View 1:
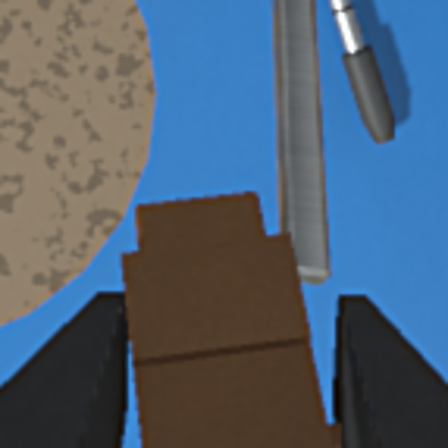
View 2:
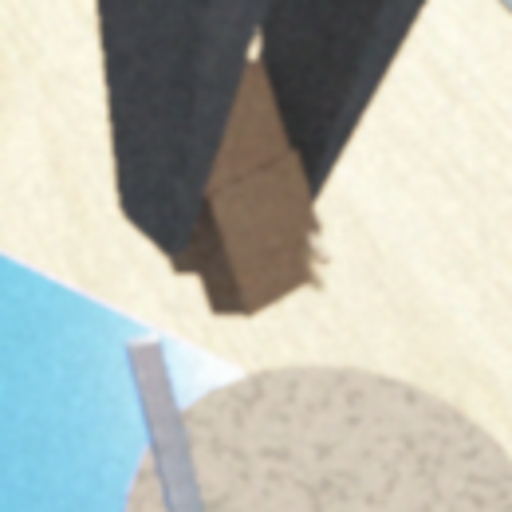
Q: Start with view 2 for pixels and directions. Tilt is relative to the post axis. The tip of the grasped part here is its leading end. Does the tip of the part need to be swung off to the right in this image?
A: No.
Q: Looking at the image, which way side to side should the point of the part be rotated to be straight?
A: Left
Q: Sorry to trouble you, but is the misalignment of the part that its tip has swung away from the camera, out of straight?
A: Yes
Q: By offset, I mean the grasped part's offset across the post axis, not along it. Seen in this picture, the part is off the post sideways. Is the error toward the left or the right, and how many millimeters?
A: Toward the right, 20 mm
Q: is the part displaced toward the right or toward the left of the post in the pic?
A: toward the right
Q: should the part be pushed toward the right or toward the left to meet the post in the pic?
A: toward the left
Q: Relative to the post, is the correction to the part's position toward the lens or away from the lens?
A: Away from the lens
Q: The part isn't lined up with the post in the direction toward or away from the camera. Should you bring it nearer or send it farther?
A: Farther
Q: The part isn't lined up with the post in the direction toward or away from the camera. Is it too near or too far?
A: Too near
